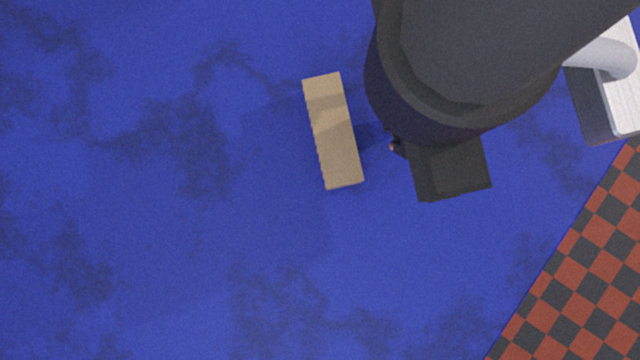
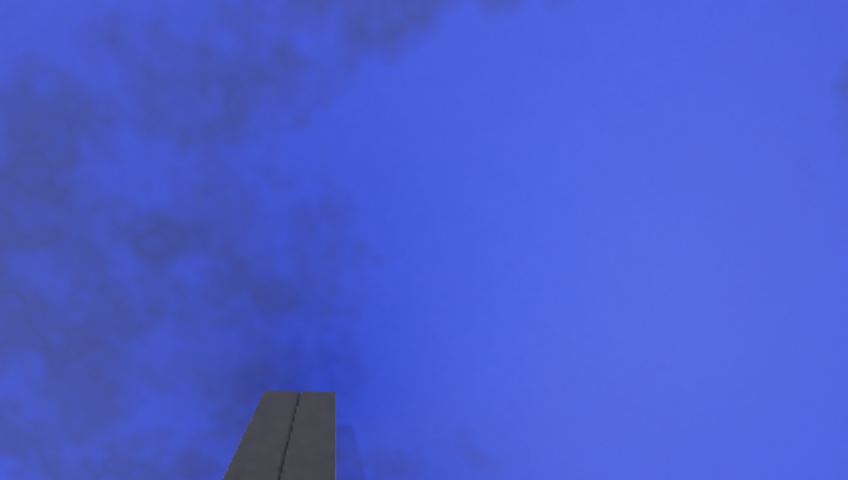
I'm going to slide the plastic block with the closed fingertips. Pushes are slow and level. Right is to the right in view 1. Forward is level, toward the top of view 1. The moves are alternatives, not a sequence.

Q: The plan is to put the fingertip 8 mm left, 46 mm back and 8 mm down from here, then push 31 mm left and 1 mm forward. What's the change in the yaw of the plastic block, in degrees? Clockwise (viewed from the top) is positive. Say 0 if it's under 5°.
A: 35

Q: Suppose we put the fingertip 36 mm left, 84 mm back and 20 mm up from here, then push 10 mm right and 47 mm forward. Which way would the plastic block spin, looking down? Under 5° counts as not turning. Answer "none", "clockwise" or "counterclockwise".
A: counterclockwise

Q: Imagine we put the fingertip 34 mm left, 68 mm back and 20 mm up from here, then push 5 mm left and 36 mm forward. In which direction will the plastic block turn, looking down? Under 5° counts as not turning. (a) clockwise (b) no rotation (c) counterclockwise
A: b

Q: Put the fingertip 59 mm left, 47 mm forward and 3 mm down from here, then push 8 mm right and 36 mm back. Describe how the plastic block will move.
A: It slides along with almost no turn.

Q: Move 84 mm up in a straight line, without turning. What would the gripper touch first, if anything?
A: Nothing

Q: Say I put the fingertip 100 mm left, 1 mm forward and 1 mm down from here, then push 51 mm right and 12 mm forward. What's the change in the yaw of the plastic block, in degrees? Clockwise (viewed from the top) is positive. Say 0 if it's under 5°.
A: 35

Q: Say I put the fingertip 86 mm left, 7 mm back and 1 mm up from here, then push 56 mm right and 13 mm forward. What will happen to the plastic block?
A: It slides, and turns clockwise by about 55° (seen from above).

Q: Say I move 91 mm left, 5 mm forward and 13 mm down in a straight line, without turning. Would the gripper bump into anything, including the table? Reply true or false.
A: true
